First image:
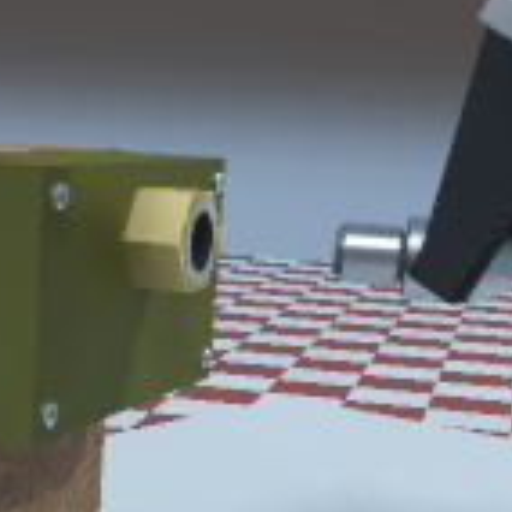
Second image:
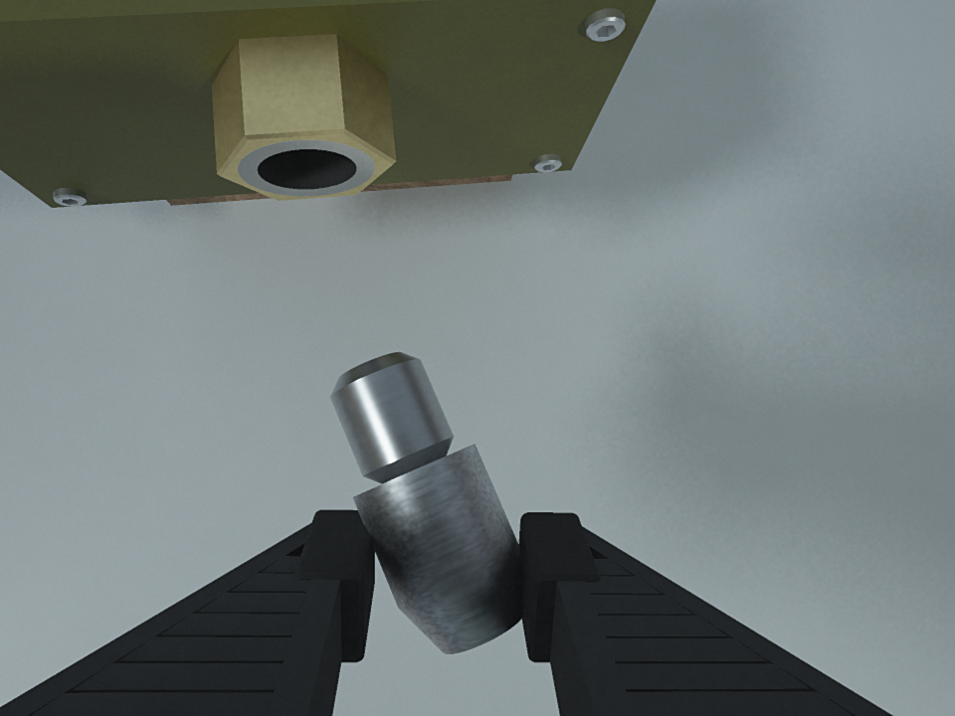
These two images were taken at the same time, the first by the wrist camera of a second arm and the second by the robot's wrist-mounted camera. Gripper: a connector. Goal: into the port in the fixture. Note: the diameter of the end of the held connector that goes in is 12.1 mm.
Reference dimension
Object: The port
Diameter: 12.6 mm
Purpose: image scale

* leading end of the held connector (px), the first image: [334, 251]
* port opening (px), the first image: [201, 241]
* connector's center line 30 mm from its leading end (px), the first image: [488, 263]
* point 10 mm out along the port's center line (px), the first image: [247, 245]
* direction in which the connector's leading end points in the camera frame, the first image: [-0.99, -0.09, 0.14]
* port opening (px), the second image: [307, 170]
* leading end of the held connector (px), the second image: [370, 365]
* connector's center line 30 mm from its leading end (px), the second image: [466, 593]
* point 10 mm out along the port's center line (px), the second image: [313, 244]
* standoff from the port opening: 26.1 mm
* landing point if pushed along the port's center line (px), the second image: [352, 167]
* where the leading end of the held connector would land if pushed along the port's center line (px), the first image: [211, 240]
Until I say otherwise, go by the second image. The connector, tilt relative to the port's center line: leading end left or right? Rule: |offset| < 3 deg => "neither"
left
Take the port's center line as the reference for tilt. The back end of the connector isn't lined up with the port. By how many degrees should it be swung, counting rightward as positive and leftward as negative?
-17°
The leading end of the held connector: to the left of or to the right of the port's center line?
right
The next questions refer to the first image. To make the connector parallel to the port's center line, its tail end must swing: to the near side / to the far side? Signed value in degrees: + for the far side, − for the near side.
-17
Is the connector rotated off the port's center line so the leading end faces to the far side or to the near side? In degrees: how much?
near side, 17 deg
